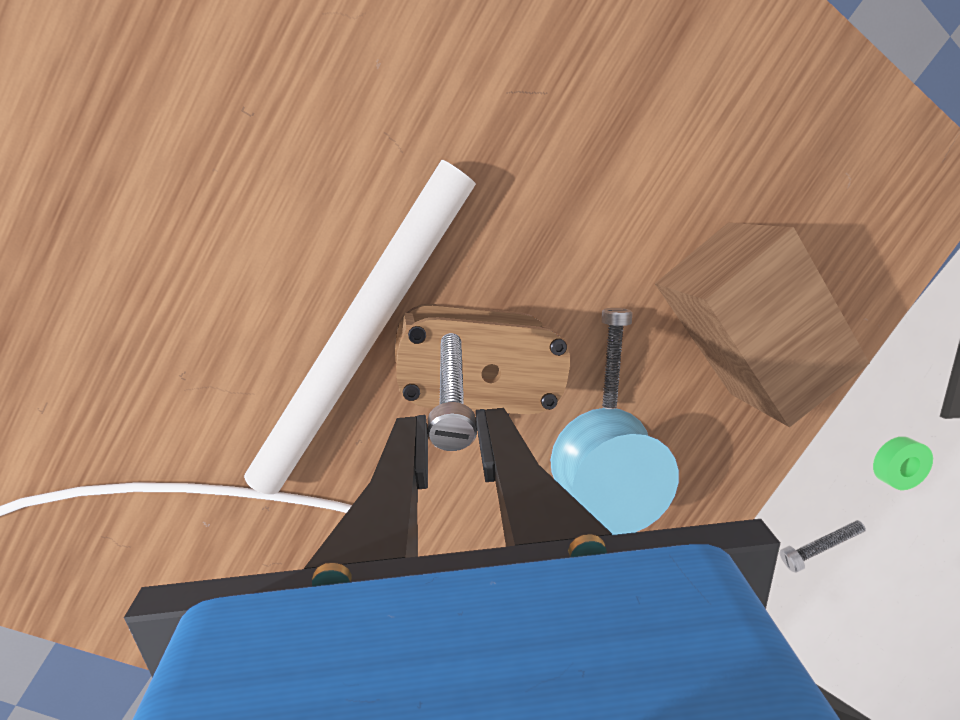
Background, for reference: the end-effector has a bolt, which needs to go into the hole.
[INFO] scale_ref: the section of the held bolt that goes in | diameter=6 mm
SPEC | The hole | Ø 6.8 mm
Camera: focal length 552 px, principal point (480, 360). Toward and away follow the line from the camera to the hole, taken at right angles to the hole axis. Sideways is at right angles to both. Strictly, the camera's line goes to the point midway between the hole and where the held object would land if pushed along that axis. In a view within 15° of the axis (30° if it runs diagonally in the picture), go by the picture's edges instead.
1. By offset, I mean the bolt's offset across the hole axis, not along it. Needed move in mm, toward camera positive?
-22.7 mm
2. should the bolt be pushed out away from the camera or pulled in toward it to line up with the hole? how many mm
pushed out away from the camera, 22.7 mm
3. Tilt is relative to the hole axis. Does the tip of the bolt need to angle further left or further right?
Further left
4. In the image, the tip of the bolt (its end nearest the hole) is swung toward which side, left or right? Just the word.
right
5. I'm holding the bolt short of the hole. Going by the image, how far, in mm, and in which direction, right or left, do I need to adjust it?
6.1 mm, right
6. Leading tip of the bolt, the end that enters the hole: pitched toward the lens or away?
Toward the lens
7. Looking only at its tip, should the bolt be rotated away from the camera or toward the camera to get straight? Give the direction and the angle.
Away from the camera, 13°
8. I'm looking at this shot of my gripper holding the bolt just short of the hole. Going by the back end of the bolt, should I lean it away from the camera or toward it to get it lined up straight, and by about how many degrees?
Toward the camera, 13°
